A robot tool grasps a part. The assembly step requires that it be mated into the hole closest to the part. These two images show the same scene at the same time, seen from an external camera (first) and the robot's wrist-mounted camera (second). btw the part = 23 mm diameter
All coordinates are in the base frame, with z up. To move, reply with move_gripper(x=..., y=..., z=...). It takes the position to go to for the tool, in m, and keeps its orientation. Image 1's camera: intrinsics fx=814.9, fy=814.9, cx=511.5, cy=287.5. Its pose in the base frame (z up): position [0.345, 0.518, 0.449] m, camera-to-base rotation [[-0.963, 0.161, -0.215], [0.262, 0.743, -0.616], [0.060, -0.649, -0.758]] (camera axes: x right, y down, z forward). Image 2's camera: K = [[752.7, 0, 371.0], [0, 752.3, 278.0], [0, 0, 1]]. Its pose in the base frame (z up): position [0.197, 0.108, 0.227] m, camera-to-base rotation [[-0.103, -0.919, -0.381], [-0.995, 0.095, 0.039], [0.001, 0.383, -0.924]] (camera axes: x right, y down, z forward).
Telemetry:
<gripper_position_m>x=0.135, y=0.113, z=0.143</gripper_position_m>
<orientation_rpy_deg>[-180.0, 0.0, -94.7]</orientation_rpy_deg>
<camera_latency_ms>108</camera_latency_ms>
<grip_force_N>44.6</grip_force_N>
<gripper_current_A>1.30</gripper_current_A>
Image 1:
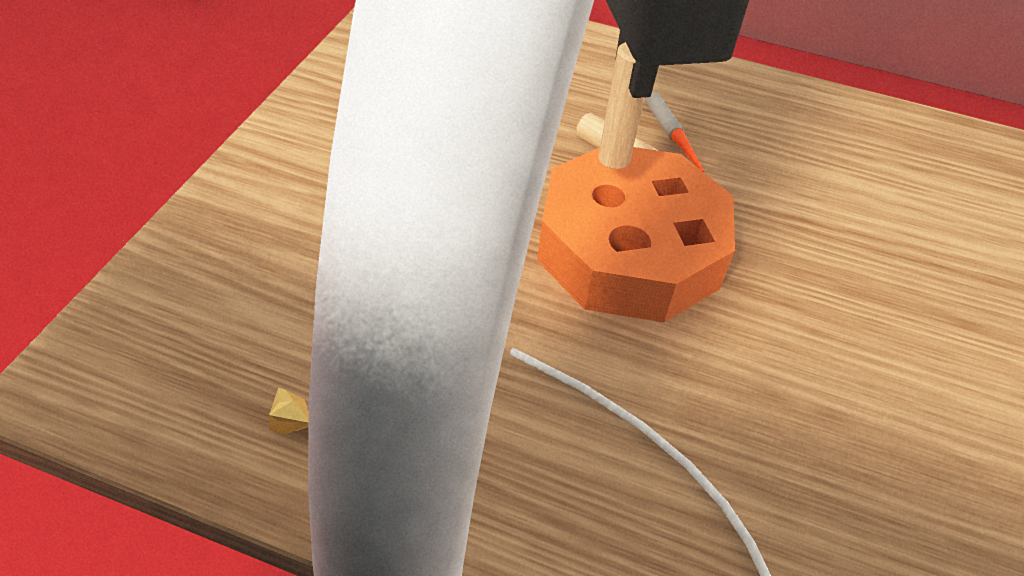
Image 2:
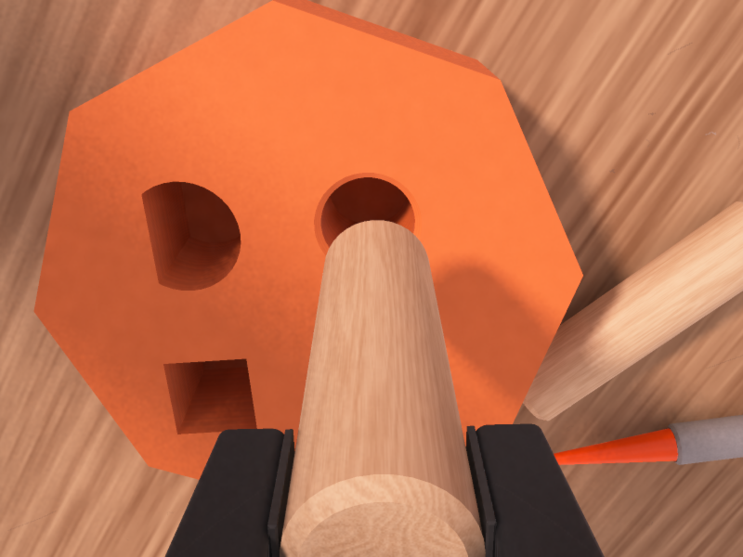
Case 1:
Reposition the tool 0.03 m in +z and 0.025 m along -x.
move_gripper(x=0.110, y=0.113, z=0.173)

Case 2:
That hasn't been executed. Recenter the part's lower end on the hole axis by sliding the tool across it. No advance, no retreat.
move_gripper(x=0.135, y=0.115, z=0.143)
